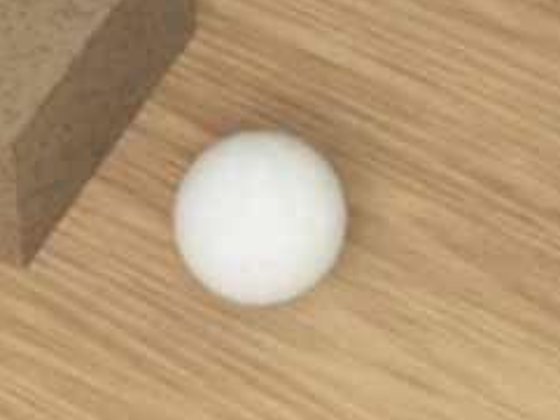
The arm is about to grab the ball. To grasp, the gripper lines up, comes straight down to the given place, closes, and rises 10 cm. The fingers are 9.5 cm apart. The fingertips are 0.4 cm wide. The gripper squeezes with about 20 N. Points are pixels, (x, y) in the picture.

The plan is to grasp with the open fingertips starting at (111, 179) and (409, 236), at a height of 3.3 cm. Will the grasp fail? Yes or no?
No
